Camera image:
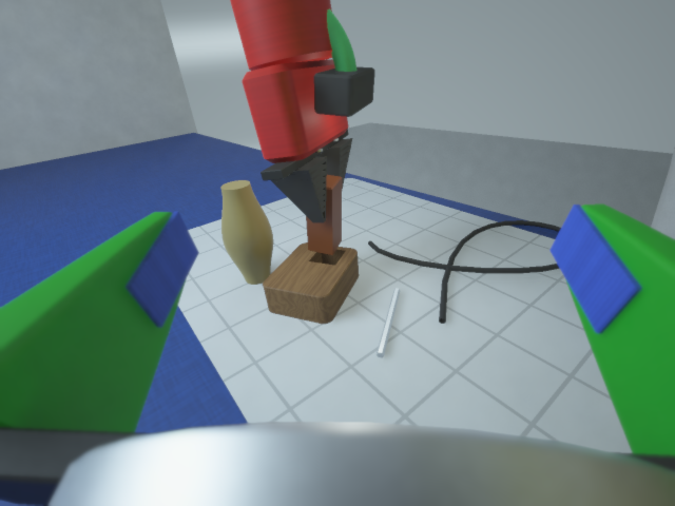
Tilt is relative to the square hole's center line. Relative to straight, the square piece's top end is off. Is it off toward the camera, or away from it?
toward
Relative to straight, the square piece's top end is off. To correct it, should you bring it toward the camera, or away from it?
away
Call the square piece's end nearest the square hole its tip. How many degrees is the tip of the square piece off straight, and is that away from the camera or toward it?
7°, away from the camera
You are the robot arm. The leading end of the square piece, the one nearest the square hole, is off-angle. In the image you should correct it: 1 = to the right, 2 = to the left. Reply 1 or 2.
1
